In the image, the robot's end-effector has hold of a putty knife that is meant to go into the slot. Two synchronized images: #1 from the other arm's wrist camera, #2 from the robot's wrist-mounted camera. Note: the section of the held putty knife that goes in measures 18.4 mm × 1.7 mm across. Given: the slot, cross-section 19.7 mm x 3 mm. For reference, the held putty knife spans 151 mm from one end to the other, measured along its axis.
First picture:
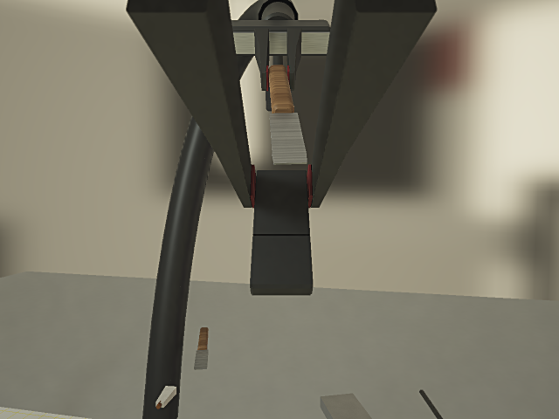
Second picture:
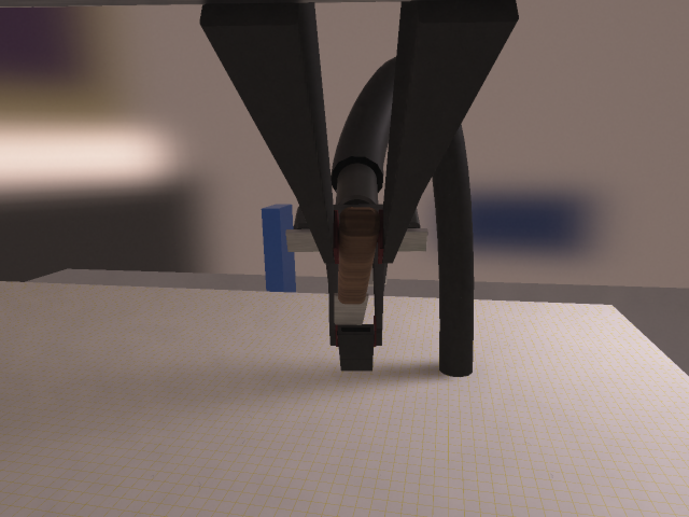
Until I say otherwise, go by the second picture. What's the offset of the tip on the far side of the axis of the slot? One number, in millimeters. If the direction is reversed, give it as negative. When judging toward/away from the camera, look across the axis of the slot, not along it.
-1.0
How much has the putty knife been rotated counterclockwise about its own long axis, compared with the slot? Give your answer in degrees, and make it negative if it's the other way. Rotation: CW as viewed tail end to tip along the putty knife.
0
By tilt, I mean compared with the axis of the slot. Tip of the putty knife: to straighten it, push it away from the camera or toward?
Toward
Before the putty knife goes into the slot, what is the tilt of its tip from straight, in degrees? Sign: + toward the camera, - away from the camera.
-13°
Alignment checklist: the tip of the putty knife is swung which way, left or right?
left
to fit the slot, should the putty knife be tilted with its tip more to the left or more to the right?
right
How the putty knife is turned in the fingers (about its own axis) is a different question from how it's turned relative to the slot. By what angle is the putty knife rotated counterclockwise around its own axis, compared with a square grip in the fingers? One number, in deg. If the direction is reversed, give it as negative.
0
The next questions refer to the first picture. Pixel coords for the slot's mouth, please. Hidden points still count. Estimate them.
x=281, y=175
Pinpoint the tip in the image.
x=290, y=163
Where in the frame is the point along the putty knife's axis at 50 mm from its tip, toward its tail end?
x=284, y=122
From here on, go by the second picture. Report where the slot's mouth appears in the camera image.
x=355, y=329
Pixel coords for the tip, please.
x=348, y=324
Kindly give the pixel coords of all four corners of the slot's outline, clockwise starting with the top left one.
x=341, y=327, x=370, y=327, x=370, y=331, x=341, y=331
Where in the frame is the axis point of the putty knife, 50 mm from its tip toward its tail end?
x=350, y=301
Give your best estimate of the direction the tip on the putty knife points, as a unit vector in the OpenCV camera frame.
[-0.02, 0.39, 0.92]
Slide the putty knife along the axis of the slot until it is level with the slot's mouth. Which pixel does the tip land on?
x=348, y=331
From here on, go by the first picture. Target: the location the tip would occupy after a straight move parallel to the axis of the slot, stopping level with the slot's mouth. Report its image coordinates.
x=290, y=177
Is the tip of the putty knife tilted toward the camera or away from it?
toward
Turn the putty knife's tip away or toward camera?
away
